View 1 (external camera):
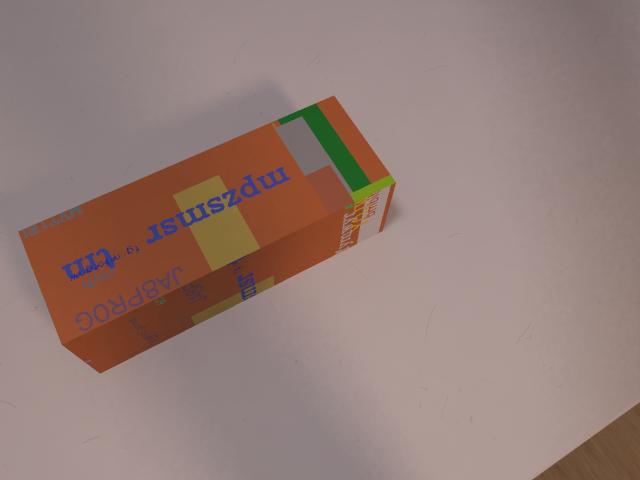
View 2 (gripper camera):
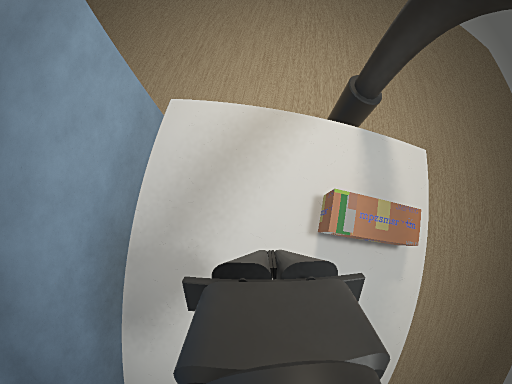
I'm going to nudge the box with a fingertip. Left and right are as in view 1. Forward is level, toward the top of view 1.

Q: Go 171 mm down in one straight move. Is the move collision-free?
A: Yes.
